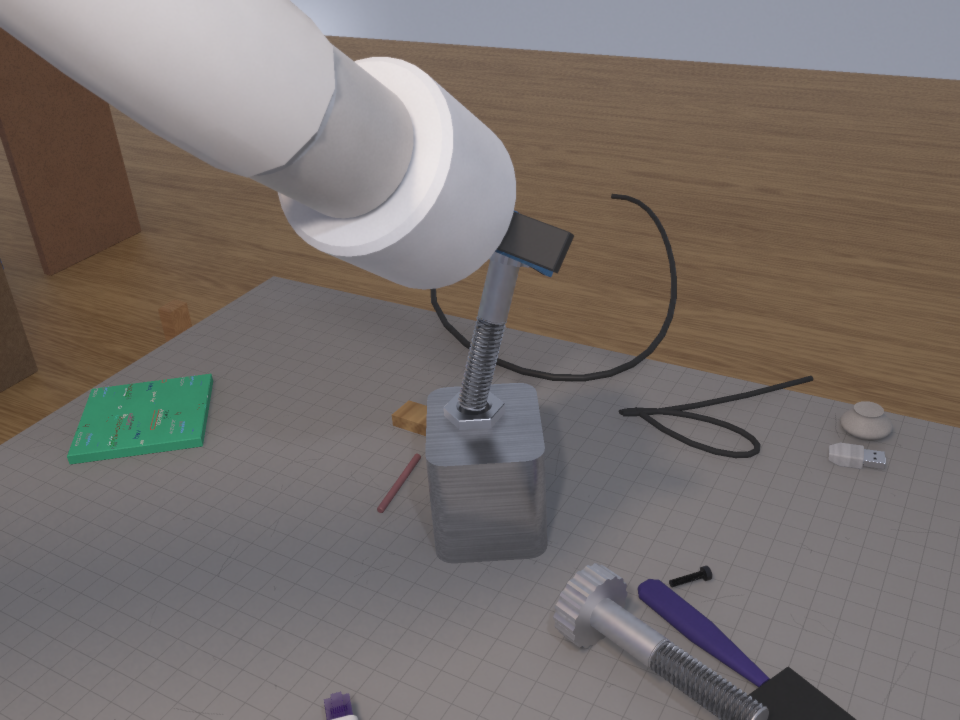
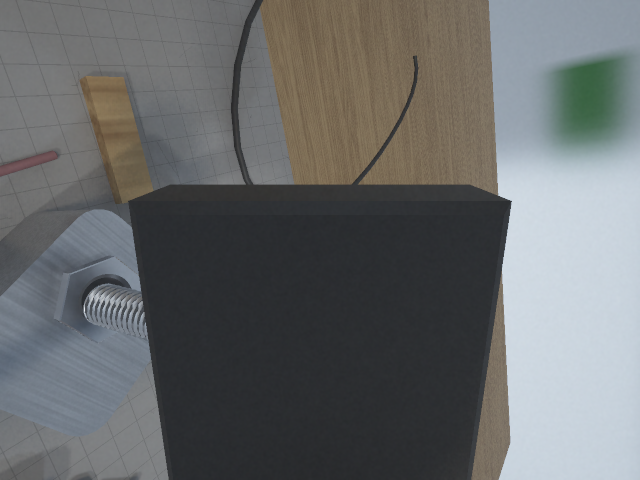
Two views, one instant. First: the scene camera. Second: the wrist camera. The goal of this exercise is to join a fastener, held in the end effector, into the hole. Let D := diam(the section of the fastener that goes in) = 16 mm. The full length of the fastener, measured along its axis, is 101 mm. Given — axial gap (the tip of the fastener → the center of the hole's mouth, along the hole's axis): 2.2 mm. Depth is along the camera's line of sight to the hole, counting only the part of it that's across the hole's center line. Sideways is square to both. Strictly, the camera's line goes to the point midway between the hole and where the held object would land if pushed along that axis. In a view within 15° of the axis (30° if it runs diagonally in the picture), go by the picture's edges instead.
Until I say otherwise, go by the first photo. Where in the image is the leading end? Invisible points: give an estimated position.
(471, 404)
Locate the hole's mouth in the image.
(474, 404)
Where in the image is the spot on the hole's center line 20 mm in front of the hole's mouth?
(471, 373)
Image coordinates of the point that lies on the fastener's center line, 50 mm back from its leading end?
(491, 320)
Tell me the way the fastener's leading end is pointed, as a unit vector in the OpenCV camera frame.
[-0.21, 0.89, 0.41]
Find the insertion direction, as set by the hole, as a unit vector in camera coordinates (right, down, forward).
[0.06, 0.86, 0.51]
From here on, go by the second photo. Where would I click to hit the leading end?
(102, 303)
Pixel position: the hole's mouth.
(107, 299)
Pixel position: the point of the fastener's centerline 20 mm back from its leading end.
(140, 314)
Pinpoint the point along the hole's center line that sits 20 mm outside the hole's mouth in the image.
(131, 306)
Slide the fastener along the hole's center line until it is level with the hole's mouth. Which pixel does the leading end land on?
(99, 302)
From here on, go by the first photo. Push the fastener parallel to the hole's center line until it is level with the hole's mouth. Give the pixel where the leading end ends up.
(471, 407)
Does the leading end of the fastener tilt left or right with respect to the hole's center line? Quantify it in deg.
left, 16°
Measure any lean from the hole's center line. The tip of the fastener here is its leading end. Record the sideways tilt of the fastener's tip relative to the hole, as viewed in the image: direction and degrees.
Left, 16°
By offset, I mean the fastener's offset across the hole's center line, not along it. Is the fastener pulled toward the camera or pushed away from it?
pulled
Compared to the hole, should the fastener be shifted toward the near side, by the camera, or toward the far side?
Toward the far side, 2.4 mm.
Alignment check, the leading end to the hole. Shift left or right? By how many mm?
right, 1.4 mm
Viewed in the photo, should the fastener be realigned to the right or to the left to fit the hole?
Right
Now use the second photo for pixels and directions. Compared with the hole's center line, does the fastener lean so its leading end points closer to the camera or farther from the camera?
closer
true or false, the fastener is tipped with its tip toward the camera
true
